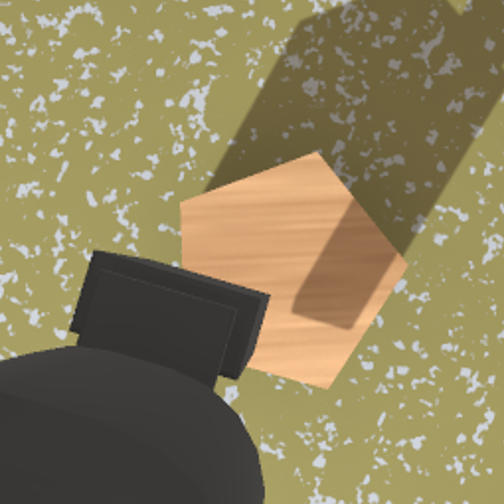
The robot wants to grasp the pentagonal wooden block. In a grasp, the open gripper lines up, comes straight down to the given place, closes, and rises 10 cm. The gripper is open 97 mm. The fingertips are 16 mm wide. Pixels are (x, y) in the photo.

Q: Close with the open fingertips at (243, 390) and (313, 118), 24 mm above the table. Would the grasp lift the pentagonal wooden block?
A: Yes
